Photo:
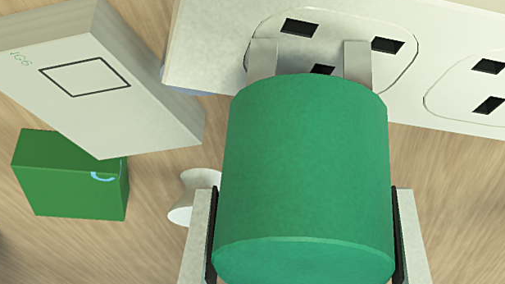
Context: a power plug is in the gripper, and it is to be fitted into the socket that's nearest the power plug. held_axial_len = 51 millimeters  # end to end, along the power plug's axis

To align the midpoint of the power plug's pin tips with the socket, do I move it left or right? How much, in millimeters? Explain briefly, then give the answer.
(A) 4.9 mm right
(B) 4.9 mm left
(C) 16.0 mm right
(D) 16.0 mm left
Tip at (310, 66), socket at (329, 59)
Gap along the axis ≈ 0.7 mm
Pushed straight in, it lands at (310, 63)
Its miss has a component of 19.4 px left
Scale that way ≈ 3.97 px/mm
Offset = 19.4 / 3.97 = 4.9 mm
=> A
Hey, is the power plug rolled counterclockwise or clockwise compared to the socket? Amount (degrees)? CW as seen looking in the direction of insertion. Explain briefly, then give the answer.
Across its tip, its midline runs from (254, 64) to (366, 67)
Matched to the socket, that would run from (255, 54) to (361, 77)
So it's rolled about 18° counterclockwise
=> Counterclockwise, 18 deg
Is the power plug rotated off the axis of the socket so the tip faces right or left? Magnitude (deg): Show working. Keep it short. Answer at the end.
Tip at (310, 66)
50 mm back along its center line: (302, 266)
If it were straight, that would be at (312, 267)
The difference has a component of 9.7 px left
At about 4.87 px/mm, that's 9.7 / 4.87 = 2.0 mm
Its tail end leans asin(2.0 / 50) = 2° that way, so its tip points right
=> Right, 2 deg
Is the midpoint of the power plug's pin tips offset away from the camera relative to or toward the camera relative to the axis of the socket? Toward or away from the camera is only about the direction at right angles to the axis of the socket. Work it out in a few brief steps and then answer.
Tip at (310, 66), socket at (329, 59)
Gap along the axis ≈ 0.7 mm
Pushed straight in, it lands at (310, 63)
Its miss has a component of 4.3 px away from the camera
Scale that way ≈ 2.27 px/mm
Offset = 4.3 / 2.27 = 1.9 mm
=> Away
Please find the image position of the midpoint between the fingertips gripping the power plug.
(304, 195)
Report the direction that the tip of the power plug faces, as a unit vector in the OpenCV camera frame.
[0.04, -0.84, 0.55]
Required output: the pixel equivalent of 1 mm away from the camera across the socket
2.3
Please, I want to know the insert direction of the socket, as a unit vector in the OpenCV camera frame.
[0.00, -0.84, 0.55]
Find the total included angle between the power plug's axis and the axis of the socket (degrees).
2 deg
